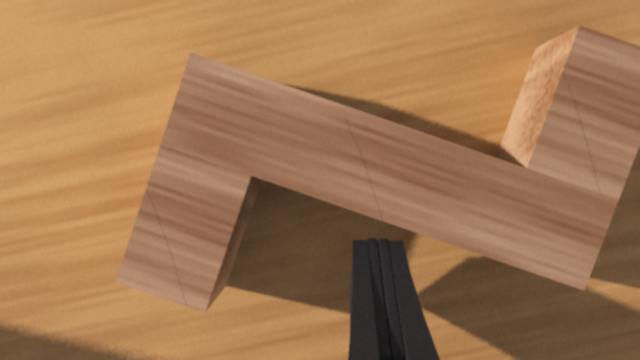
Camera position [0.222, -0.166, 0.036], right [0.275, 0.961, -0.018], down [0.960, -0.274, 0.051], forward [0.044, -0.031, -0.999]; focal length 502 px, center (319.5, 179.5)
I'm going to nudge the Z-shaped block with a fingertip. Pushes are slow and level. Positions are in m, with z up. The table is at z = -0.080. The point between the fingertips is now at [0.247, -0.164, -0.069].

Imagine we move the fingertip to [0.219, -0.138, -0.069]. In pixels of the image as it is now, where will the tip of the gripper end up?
[458, 103]

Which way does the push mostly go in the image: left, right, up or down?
up

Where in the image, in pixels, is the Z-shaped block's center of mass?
[382, 170]

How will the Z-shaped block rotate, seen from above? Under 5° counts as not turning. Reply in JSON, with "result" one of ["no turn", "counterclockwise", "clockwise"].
{"result": "counterclockwise"}

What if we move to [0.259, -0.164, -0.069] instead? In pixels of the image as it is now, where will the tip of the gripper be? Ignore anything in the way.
[389, 318]
